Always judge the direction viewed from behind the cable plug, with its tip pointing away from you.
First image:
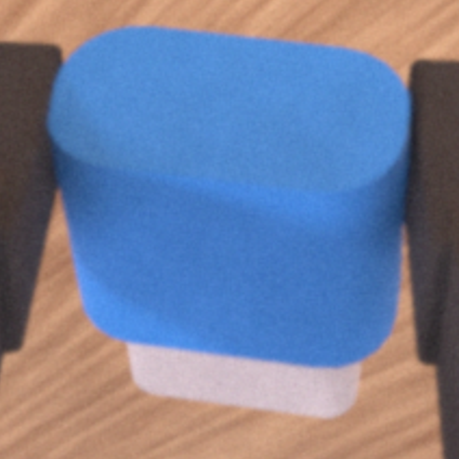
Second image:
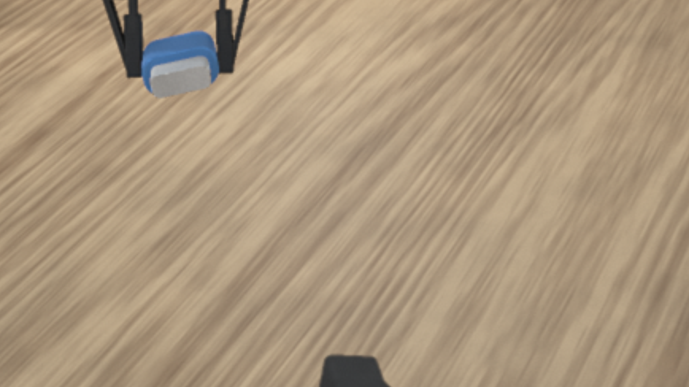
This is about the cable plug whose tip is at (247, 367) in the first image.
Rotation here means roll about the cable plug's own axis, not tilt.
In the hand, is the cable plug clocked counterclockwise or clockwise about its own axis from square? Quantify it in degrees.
9° clockwise
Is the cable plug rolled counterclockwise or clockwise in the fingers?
Clockwise
